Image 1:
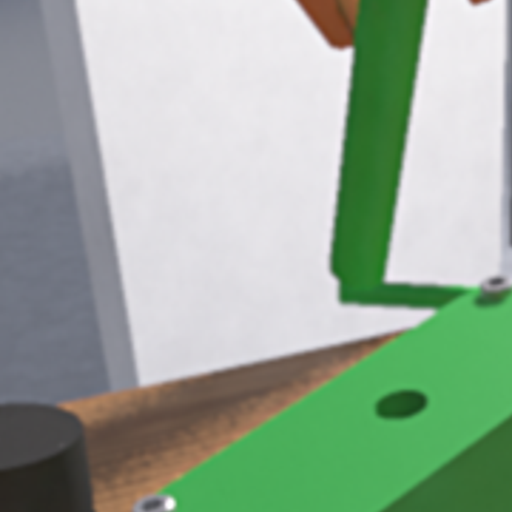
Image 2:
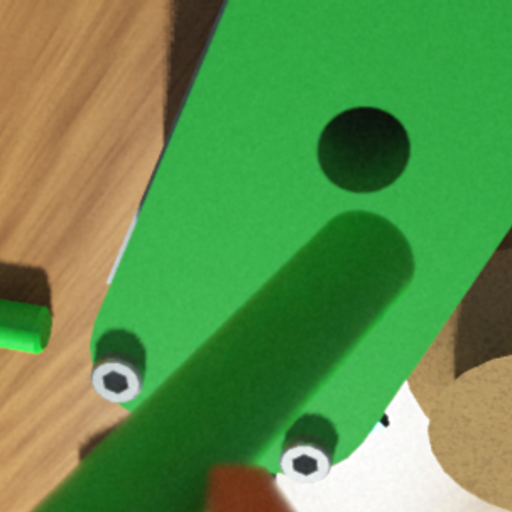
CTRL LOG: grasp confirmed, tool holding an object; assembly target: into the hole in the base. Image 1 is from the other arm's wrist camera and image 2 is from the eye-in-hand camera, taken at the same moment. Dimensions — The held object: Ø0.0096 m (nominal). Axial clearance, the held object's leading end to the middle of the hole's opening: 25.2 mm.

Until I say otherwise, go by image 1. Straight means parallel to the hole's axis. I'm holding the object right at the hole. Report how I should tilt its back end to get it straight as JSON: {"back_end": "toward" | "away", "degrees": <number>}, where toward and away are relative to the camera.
{"back_end": "away", "degrees": 10}

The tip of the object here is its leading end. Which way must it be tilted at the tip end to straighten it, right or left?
right

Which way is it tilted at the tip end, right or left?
left

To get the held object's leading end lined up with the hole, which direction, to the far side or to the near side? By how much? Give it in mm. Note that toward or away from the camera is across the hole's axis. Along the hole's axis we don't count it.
0 mm

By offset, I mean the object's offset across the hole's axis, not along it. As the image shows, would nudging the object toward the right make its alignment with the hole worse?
No

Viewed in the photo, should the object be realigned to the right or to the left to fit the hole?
Right
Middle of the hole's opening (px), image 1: (401, 404)
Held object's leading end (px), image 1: (356, 275)
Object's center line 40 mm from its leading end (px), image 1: (391, 18)
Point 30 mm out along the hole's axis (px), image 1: (367, 242)
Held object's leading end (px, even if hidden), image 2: (369, 254)
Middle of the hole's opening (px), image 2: (363, 151)
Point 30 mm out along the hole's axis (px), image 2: (337, 296)
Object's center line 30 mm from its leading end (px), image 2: (204, 429)
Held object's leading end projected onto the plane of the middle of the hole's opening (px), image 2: (387, 136)
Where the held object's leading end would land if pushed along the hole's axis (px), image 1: (385, 409)

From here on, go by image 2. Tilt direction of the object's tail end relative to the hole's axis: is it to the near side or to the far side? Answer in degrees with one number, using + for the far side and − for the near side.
2
